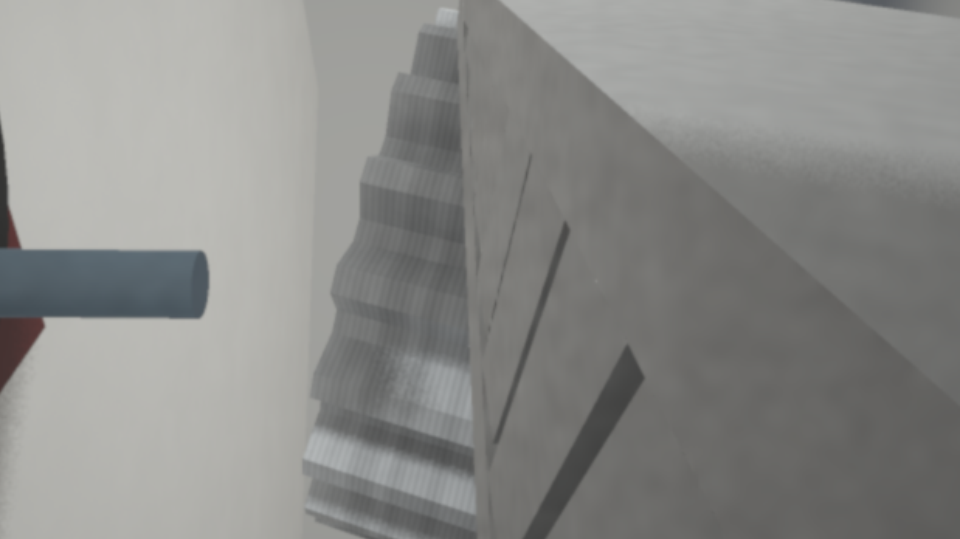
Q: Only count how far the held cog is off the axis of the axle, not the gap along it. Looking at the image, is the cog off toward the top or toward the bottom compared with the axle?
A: It's off toward the top of the image.
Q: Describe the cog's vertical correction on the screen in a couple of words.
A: Move it down
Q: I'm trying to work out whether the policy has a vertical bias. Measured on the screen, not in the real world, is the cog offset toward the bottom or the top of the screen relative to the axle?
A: Top
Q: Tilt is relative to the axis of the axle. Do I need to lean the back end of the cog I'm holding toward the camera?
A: No.
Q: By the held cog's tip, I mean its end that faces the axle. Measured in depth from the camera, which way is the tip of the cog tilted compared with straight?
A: Away from the camera
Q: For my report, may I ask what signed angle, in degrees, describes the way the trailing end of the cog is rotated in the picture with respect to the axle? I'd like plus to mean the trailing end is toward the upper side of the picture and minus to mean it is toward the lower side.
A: -14°
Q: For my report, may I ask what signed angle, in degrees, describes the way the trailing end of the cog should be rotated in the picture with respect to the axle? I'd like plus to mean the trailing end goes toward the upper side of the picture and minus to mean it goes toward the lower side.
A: +14°
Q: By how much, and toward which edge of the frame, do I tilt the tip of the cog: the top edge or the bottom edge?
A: 14° toward the bottom edge
